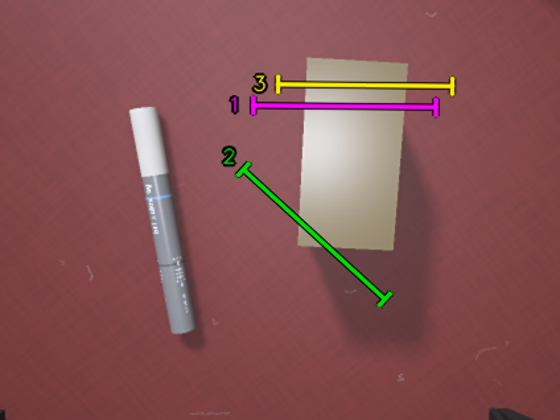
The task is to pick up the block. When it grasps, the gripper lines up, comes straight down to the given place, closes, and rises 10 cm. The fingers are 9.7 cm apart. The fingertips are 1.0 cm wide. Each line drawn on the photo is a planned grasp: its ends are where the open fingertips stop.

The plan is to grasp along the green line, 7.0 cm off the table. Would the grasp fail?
Yes.
